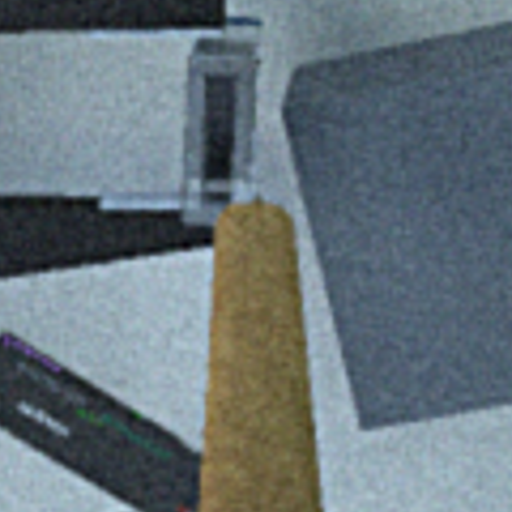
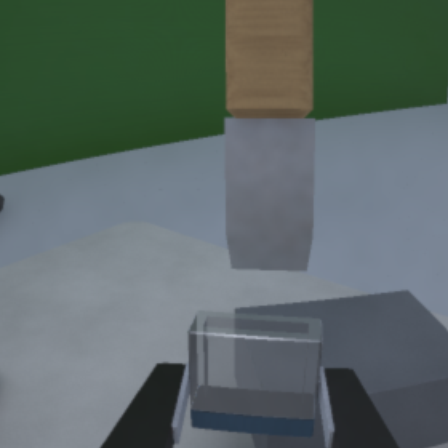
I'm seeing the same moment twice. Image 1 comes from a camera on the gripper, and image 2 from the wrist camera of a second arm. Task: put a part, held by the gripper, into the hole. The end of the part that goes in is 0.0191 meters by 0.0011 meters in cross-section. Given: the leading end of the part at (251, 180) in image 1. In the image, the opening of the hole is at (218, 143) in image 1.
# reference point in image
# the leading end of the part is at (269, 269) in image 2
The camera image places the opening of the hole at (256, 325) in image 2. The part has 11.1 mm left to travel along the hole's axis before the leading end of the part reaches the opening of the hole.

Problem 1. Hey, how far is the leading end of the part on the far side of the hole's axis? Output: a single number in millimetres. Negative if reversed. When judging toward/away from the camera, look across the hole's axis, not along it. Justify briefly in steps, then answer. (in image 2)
Image 2: tip at (269, 269), hole at (256, 325)
Image 1: tip at (251, 180), hole at (218, 143)
Let g be the gap along the axis, d the offset away from image 2's camera, and s the offset to the right in image 2
s ≈ 2.3 mm
In image 2 it looks 12.5 mm out along the axis: 0.89 g + 0.46 d - 0.01 s = 12.5
In image 1 it looks 6.0 mm across the axis (right is positive): 0.99 d + 0.17 s = 6.0
Solving: g = 11.1 mm, d = 5.7 mm
Final answer: 5.7

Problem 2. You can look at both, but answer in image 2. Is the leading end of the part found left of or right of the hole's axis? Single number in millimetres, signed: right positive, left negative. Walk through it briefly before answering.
Tip at (269, 269), hole at (256, 325)
Gap along the axis ≈ 11.1 mm
Pushed straight in, it lands at (267, 314)
Its miss has a component of 10.2 px right
Scale that way ≈ 4.41 px/mm
Offset = 10.2 / 4.41 = 2.3 mm
Final answer: 2.3

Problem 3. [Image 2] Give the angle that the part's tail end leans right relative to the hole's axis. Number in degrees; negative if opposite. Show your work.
Tip at (269, 269)
50 mm back along its center line: (269, 40)
If it were straight, that would be at (277, 40)
The difference has a component of 7.5 px left
At about 4.81 px/mm, that's 7.5 / 4.81 = 1.6 mm
Its tail end leans asin(1.6 / 50) = 2° that way, so its tip points right
Final answer: -2

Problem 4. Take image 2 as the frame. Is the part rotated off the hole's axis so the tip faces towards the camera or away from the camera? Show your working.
If it were straight, the part would be seen about 69° from end-on
It's seen about 71° from end-on
Its tail end leans 71 - 69 = 2° away from the camera, so its tip points towards the camera
Final answer: towards

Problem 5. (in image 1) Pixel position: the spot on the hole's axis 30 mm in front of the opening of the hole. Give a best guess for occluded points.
(206, 211)

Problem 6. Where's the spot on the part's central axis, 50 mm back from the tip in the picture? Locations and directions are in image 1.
(253, 314)

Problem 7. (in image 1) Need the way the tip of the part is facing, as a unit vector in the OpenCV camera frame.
[-0.01, -0.25, 0.97]

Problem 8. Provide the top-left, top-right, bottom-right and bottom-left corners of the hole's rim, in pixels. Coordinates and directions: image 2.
(207, 316), (308, 322), (308, 333), (203, 326)

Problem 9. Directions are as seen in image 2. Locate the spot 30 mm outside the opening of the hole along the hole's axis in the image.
(261, 192)

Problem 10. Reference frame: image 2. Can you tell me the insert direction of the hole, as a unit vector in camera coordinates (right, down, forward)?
[-0.03, 0.97, 0.25]

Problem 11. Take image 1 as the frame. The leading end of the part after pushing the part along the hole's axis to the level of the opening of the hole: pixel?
(253, 156)
